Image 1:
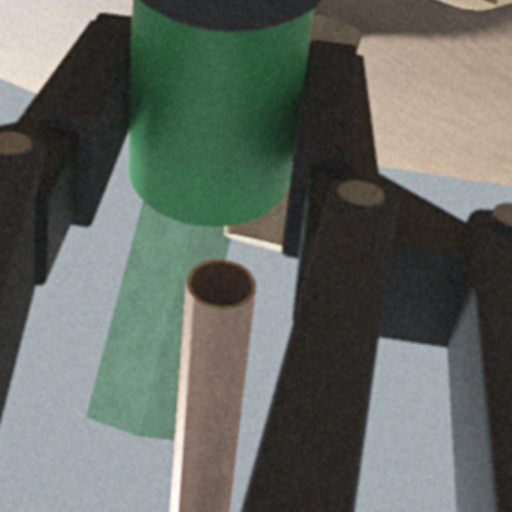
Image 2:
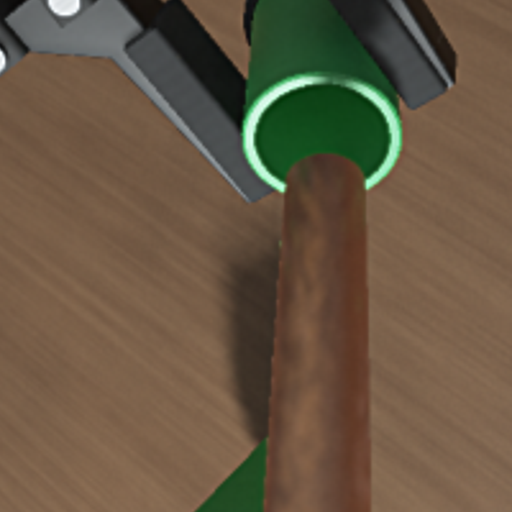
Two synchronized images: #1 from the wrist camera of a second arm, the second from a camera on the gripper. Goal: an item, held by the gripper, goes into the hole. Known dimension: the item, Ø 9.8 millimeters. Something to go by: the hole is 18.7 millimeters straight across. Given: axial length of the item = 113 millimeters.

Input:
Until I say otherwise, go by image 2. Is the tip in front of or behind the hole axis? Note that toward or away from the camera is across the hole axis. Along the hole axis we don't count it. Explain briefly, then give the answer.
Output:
Image 2: tip at (325, 186), hole at (322, 140)
Image 1: tip at (221, 283), hole at (209, 171)
Let g be the gap along the axis, d the offset away from image 2's camera, and s the offset to the right in image 2
s ≈ 0.3 mm
In image 2 it looks 5.7 mm out along the axis: 0.58 g + 0.81 d = 5.7
In image 1 it looks 15.5 mm out along the axis: 0.74 g - 0.57 d - 0.35 s = 15.5
Solving: g = 17.1 mm, d = -5.2 mm
Final answer: In front
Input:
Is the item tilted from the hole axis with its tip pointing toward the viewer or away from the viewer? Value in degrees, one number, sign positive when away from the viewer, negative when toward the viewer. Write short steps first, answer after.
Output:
Tip at (325, 186)
30 mm back along its center line: (321, 359)
If it were straight, that would be at (326, 366)
The difference has a component of 6.8 px toward the viewer
At about 6.63 px/mm, that's 6.8 / 6.63 = 1.0 mm
Its back end leans asin(1.0 / 30) = 2° that way, so its tip points away from the viewer
Final answer: +2
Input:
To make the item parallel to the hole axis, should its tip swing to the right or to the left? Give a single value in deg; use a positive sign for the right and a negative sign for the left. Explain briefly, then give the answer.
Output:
Tip at (325, 186)
30 mm back along its center line: (321, 359)
If it were straight, that would be at (326, 366)
The difference has a component of 5.4 px to the left
At about 9.73 px/mm, that's 5.4 / 9.73 = 0.6 mm
Its back end leans asin(0.6 / 30) = 1° that way, so its tip points to the right
Final answer: -1
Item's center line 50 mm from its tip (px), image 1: (201, 498)
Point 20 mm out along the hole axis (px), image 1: (200, 274)
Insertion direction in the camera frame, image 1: [0.05, -0.77, -0.63]
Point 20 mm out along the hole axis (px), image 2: (322, 235)
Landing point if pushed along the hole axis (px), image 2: (324, 108)
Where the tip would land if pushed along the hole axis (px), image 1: (230, 195)
